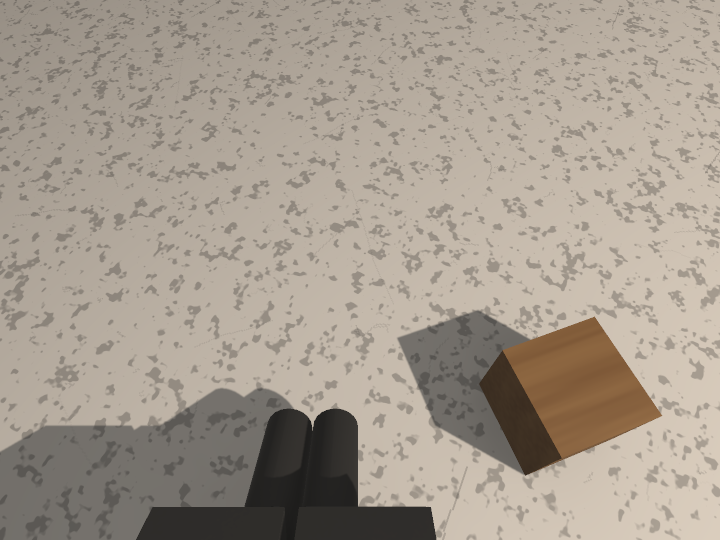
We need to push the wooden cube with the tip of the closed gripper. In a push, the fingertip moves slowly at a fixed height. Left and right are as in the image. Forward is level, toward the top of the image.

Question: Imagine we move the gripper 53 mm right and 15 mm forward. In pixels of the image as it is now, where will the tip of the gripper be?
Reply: [537, 369]

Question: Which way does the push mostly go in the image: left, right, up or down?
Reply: right

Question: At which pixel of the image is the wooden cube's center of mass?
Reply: [559, 397]

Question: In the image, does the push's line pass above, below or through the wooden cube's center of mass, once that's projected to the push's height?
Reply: Above it

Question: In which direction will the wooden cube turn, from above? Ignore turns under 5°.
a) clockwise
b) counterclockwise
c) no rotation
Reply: a

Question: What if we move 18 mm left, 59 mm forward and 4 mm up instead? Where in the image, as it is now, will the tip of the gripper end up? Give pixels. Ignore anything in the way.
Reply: [257, 210]
